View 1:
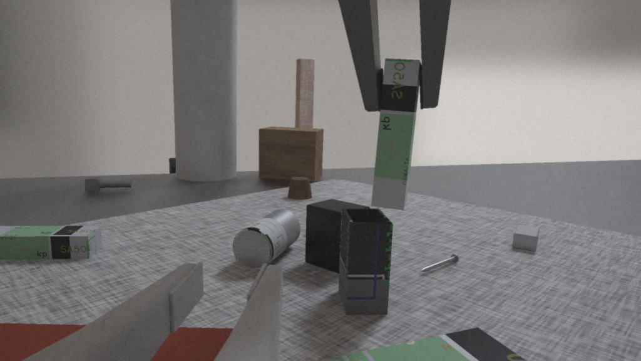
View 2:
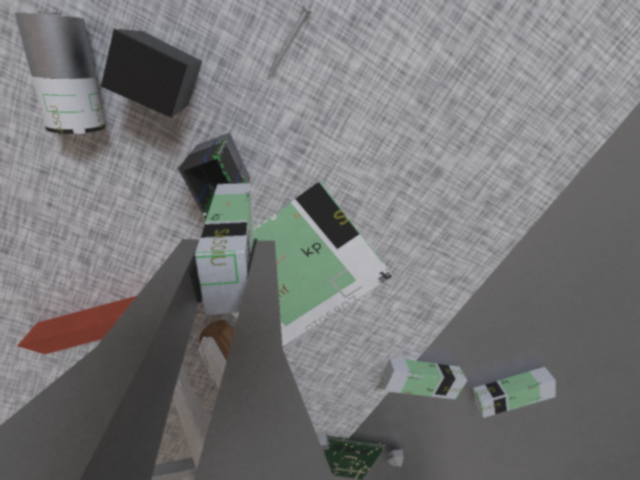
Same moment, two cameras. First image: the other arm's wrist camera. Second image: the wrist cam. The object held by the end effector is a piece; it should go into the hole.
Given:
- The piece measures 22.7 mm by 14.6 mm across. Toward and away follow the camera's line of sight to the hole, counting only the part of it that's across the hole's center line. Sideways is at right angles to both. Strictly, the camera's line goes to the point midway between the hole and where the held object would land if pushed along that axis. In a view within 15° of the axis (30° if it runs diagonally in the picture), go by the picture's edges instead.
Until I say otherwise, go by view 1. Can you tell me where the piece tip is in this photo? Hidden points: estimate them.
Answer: (389, 203)

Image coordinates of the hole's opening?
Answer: (365, 215)

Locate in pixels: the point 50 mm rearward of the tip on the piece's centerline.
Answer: (400, 96)

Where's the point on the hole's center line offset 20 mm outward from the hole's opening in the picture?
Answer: (367, 175)

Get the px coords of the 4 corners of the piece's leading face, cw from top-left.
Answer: (377, 196), (406, 200), (403, 210), (371, 206)

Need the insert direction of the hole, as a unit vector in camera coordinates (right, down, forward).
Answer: [-0.03, 0.98, 0.19]

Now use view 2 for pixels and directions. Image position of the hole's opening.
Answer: (211, 188)

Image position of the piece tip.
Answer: (236, 207)

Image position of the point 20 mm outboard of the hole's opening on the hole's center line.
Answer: (204, 204)

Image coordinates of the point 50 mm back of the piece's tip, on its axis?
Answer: (228, 260)

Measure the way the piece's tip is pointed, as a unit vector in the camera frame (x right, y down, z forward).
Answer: [-0.14, -0.45, 0.88]

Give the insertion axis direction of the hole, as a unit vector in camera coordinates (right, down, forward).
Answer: [-0.10, -0.47, 0.88]

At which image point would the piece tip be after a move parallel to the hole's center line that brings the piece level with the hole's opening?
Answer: (238, 200)

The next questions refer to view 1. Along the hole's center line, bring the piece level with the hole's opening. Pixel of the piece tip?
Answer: (388, 220)

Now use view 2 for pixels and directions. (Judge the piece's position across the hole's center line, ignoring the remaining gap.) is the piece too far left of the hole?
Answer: no

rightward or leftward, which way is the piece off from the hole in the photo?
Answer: rightward

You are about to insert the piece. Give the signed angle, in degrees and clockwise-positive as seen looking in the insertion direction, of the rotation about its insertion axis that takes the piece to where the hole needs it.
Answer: -19°

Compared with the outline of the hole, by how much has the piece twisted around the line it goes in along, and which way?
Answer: Clockwise, 19°.

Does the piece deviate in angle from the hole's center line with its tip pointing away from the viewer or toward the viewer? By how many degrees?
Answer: away, 2 degrees

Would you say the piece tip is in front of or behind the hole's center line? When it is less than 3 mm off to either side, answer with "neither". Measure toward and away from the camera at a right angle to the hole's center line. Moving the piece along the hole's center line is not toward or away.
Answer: neither

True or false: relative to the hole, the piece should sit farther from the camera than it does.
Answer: False

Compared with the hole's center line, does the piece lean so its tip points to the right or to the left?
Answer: left

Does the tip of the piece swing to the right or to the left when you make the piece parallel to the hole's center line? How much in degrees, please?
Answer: right, 2 degrees

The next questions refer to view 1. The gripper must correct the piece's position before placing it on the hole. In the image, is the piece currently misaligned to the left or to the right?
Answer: To the right

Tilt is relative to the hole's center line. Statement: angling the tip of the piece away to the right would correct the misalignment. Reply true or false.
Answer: true

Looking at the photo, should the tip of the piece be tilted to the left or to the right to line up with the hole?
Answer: To the right.
